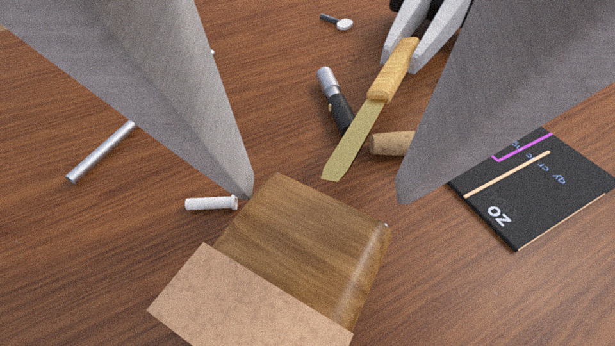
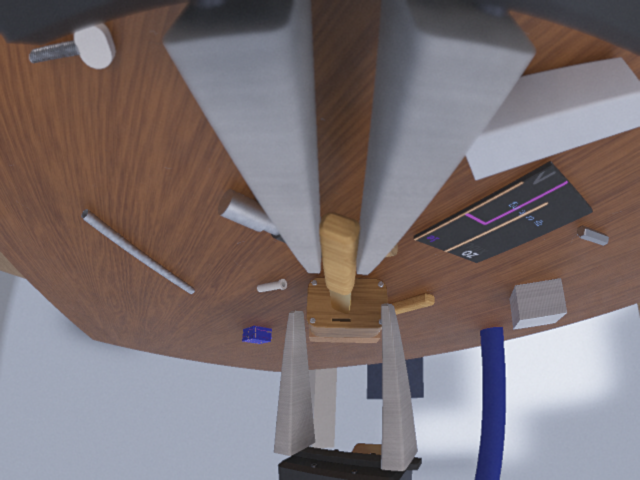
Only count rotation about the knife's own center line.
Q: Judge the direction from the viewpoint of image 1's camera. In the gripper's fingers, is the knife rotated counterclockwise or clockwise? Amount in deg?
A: Counterclockwise, 21°
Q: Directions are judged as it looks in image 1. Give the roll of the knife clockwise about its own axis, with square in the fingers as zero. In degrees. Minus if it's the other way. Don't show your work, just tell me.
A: -21
